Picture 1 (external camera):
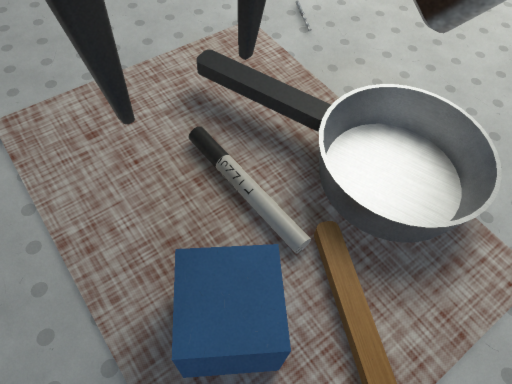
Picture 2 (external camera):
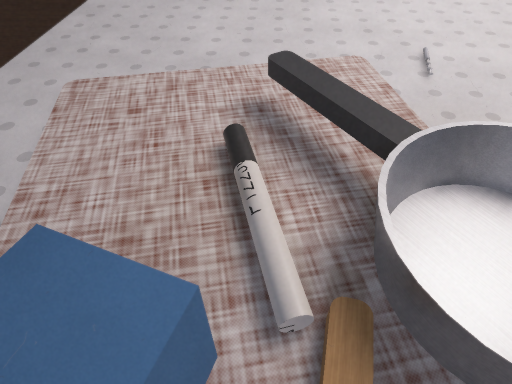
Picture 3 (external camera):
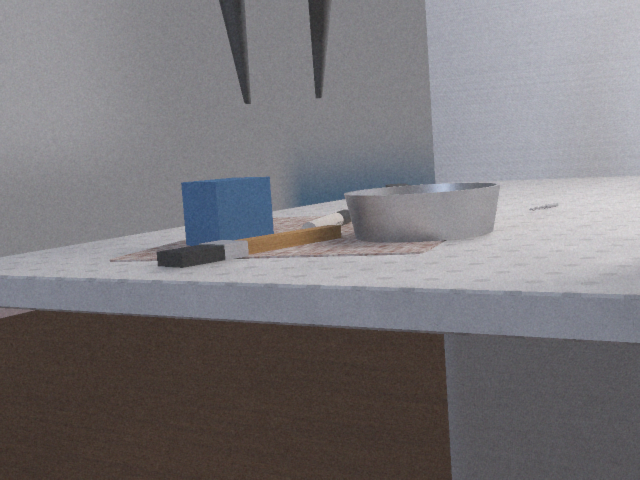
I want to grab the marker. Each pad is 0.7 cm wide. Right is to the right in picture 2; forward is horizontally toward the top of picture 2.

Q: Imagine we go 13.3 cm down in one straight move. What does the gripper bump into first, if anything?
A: The marker
